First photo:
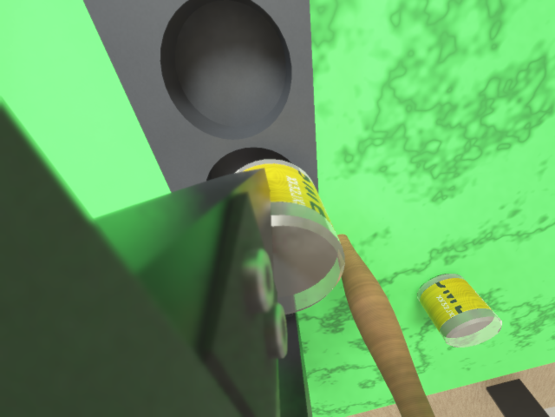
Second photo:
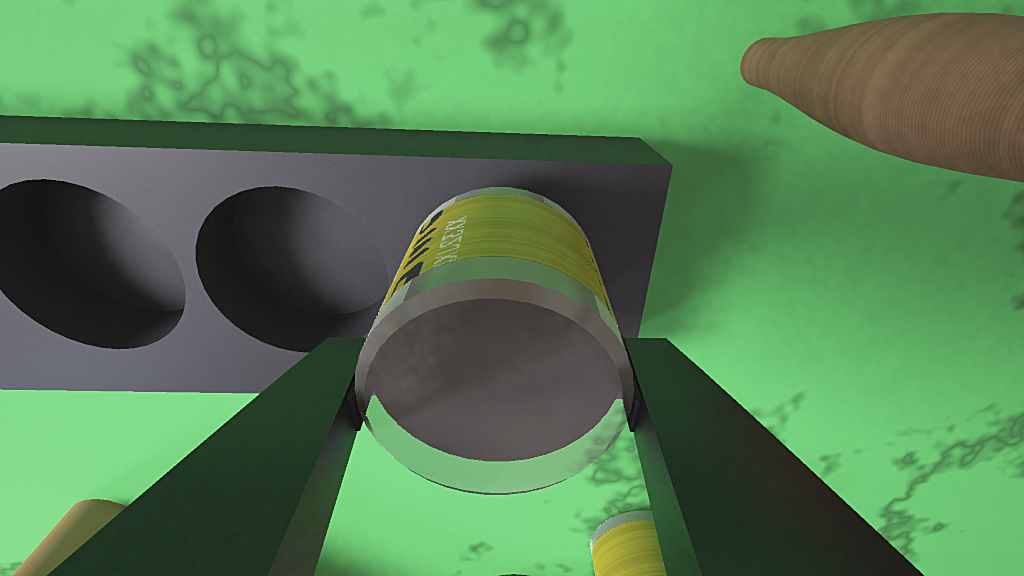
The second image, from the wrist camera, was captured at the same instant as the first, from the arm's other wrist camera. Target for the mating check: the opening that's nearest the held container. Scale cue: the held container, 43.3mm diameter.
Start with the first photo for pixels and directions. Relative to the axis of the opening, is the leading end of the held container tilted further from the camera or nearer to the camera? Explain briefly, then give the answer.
If it were straight, the held container would be seen about 33° from end-on
It's seen about 31° from end-on
Its tail end leans 33 - 31 = 2° nearer to the camera, so its leading end points further from the camera
So: further

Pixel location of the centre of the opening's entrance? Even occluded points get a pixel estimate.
(254, 193)

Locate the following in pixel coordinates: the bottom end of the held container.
(269, 202)

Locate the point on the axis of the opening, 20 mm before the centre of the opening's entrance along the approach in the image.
(255, 218)

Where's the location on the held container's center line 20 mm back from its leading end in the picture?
(272, 228)

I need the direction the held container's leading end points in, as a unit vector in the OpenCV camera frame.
[-0.08, -0.54, 0.84]

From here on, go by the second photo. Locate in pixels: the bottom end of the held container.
(500, 274)

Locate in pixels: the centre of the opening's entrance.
(497, 282)

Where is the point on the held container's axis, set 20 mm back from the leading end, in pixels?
(498, 320)

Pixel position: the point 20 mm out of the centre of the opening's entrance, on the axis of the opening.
(497, 325)

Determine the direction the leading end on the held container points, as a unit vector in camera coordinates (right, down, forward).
[0.01, -0.48, 0.88]

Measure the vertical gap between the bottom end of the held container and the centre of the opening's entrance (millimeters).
8.5 mm

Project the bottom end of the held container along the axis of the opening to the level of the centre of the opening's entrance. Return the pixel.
(500, 258)

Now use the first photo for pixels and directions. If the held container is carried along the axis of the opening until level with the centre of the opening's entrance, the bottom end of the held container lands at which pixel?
(268, 192)
